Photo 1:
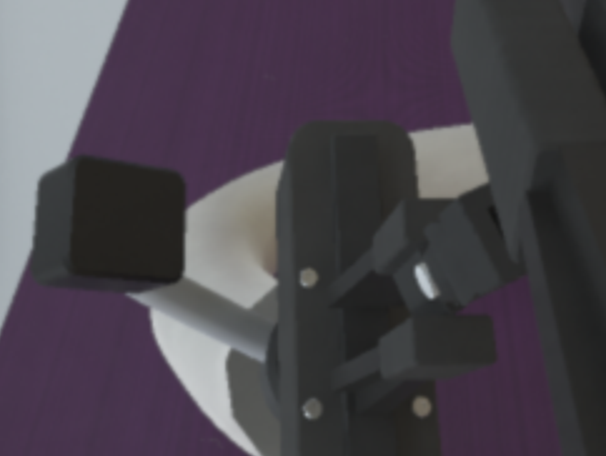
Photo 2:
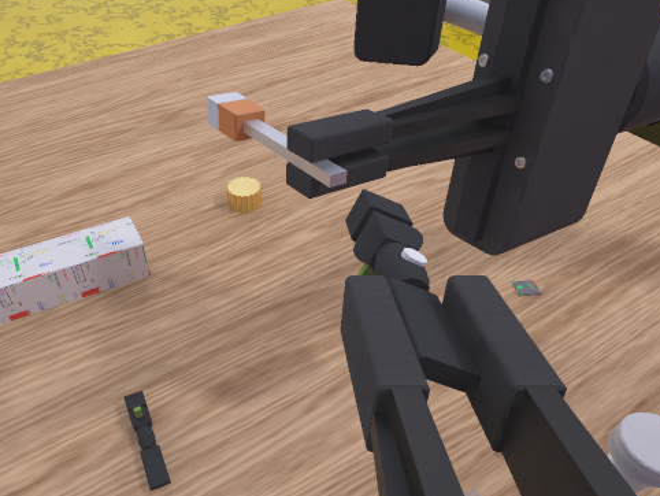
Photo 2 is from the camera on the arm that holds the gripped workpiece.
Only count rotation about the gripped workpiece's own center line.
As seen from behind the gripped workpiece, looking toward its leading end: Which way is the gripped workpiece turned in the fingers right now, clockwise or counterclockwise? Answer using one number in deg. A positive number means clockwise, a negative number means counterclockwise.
23
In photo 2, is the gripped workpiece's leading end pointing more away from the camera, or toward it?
Away
